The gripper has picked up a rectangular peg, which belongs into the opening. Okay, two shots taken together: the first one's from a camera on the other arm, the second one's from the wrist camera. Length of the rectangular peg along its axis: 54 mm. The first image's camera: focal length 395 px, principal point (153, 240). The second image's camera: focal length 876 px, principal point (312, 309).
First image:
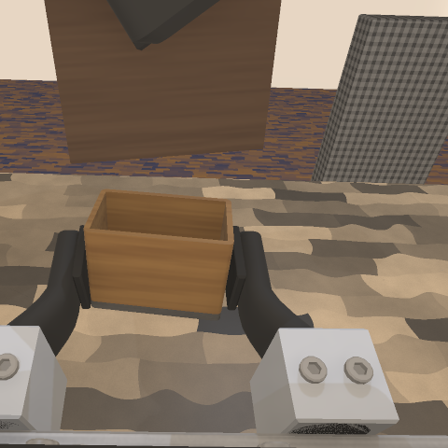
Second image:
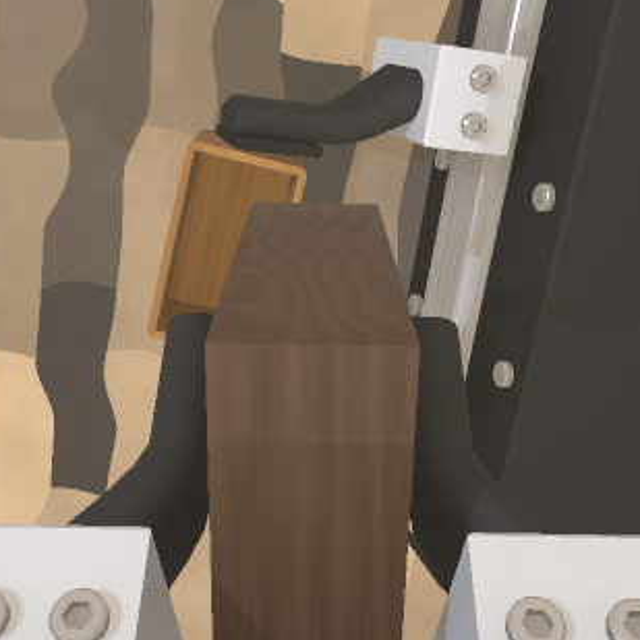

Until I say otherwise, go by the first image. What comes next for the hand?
Tilt the rectangular peg's rear end 4 deg right and 3 deg closer to the camera, pivoting on its tip. Twist it 13 deg clockwise, as seen from its rear end. Move the rectangular peg 0.0007 m right and 0.0140 m farther from the camera. Then push it straight in.

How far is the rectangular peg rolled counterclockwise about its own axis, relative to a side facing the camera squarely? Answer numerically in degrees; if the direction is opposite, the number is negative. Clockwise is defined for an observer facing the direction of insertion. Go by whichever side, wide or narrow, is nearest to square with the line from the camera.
7
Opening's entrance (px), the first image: (161, 214)
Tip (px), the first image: (161, 138)
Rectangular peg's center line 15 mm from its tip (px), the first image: (159, 47)
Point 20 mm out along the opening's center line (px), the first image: (165, 136)
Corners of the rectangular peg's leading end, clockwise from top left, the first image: (75, 129), (233, 118), (263, 149), (70, 163)
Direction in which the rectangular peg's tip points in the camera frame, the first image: [0.04, 0.83, 0.55]
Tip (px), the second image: (313, 311)
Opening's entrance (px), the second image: (225, 254)
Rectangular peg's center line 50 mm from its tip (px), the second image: (309, 493)
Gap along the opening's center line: 0.0252 m
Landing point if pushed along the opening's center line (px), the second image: (305, 270)
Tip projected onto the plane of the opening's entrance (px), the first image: (157, 248)

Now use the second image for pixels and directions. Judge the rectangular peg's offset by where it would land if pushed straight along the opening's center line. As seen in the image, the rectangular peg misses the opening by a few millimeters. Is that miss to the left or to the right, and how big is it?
To the right, 13.7 mm
